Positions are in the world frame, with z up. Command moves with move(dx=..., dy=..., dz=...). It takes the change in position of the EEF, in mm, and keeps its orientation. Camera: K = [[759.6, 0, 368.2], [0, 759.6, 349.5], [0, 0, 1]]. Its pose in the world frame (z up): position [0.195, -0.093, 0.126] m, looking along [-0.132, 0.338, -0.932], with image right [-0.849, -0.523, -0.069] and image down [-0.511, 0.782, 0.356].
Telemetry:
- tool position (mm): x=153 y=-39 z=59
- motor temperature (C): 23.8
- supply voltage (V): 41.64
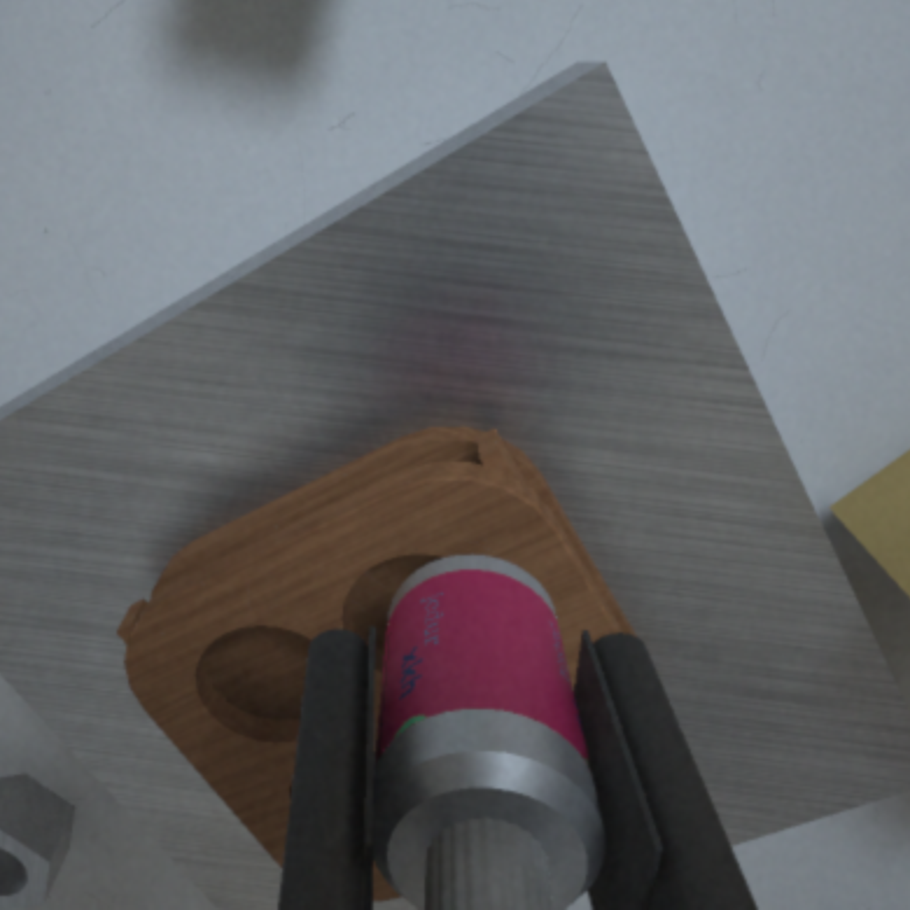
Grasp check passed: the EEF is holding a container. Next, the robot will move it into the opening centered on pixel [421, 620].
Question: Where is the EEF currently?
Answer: x=153 y=-39 z=59
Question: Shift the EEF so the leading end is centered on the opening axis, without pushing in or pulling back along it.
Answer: move(dx=1, dy=10, dz=0)
